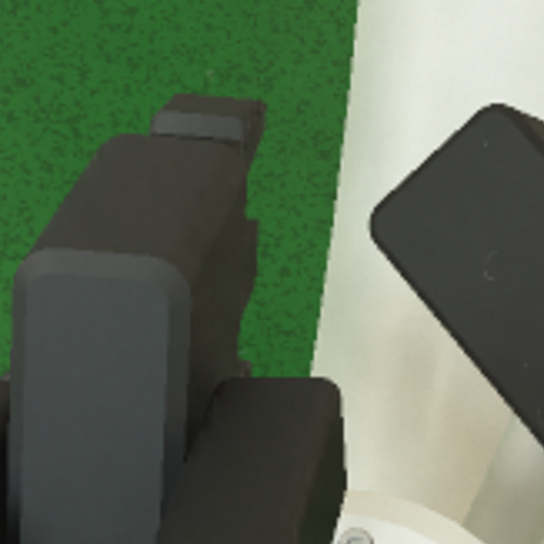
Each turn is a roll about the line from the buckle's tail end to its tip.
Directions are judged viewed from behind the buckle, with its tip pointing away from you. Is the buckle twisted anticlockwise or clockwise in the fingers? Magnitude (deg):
7 degrees clockwise

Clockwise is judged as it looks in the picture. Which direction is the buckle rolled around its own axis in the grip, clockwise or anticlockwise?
clockwise

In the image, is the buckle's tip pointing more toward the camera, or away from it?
away
